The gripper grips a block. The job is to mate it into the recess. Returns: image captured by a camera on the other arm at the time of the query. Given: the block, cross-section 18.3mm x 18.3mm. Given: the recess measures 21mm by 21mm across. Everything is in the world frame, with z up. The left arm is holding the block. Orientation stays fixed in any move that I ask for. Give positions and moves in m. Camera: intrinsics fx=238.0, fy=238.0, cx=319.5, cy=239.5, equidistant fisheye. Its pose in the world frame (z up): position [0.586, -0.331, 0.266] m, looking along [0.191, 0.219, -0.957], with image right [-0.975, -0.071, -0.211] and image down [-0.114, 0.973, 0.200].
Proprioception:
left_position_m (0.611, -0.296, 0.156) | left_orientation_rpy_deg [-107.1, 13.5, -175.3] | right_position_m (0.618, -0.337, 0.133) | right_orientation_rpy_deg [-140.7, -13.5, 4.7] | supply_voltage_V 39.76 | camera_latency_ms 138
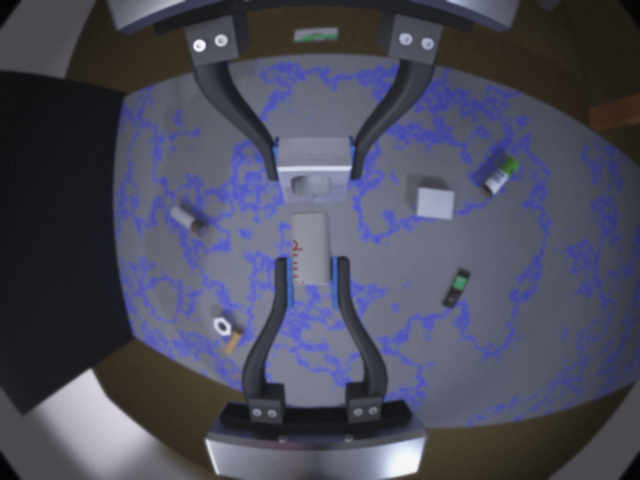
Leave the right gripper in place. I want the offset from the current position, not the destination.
(0.000, 0.000, 0.000)
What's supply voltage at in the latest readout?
39.76 V
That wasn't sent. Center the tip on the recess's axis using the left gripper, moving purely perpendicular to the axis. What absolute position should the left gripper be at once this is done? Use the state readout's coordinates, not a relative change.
(0.610, -0.298, 0.159)
